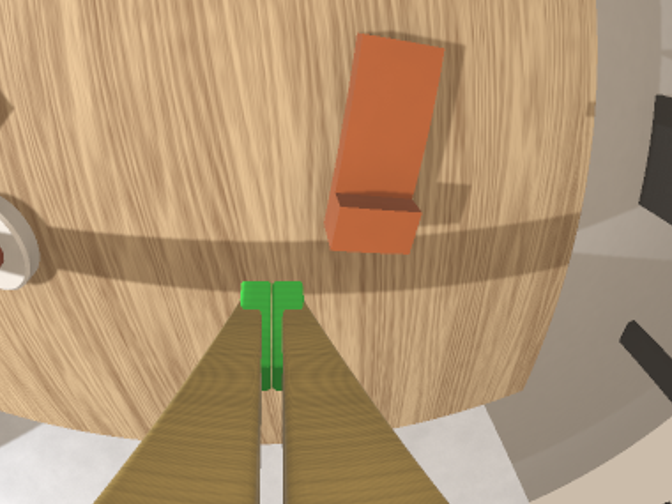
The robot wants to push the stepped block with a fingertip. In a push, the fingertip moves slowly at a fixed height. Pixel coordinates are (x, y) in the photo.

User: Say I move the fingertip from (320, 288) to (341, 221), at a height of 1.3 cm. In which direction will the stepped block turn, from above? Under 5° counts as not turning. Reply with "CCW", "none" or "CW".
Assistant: none
